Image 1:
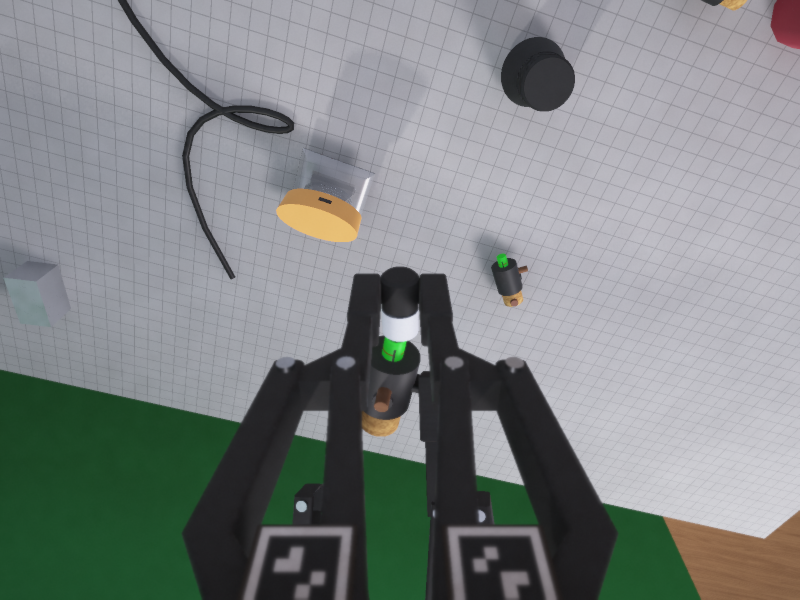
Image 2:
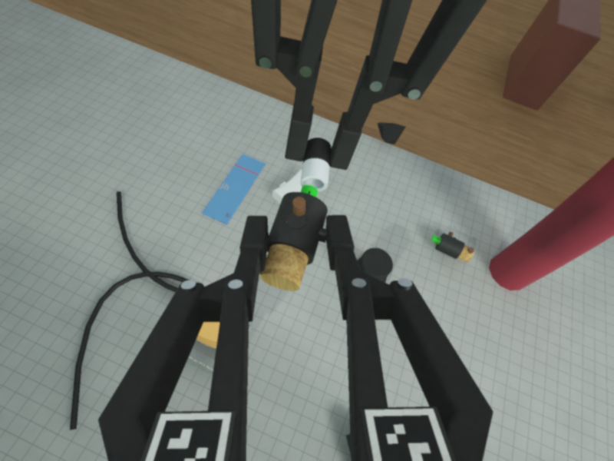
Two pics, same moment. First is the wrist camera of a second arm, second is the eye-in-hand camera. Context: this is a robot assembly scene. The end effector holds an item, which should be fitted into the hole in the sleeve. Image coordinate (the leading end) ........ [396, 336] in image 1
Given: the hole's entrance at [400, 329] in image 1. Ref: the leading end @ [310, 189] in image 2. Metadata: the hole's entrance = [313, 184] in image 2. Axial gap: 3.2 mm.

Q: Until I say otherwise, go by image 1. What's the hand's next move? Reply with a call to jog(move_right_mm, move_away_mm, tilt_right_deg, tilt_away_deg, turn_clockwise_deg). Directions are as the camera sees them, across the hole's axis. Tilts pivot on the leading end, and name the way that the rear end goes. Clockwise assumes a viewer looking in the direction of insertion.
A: jog(1.5, -0.3, 10, -1, 0)
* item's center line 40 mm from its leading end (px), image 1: [381, 407]
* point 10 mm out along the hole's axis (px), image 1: [400, 350]
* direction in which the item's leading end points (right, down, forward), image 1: [0.16, -0.79, -0.59]
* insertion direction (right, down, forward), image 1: [-0.01, -0.81, -0.58]
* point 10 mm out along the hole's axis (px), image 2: [311, 202]
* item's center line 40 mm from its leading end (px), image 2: [285, 265]
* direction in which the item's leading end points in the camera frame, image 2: [0.27, -0.86, 0.44]
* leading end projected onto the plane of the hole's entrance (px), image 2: [310, 184]
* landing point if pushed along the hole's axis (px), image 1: [396, 329]
